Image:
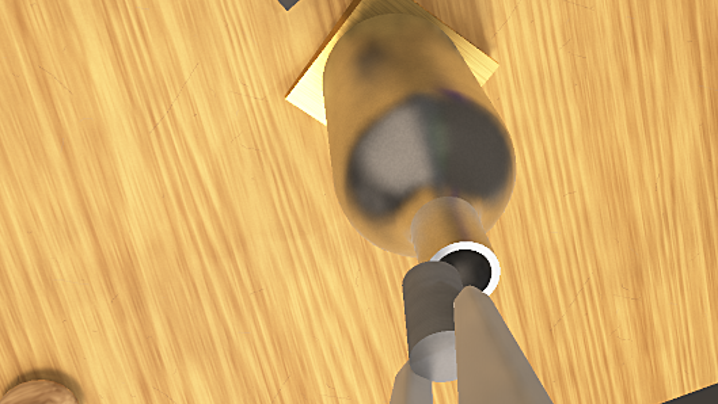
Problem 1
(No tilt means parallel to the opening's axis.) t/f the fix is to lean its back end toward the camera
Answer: true

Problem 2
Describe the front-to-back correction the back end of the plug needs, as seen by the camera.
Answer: Leaning toward the camera

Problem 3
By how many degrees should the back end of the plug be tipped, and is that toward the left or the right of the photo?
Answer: 4°, toward the right.

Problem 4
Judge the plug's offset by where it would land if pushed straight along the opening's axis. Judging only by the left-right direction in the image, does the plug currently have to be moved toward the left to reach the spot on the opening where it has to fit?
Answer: No

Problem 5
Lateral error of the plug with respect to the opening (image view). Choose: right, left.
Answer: Left

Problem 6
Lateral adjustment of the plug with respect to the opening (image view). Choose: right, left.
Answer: Right

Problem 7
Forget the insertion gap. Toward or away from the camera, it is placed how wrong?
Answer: Too much toward the camera

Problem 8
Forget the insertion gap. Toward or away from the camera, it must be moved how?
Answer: Away from the camera

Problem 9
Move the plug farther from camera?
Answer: Yes
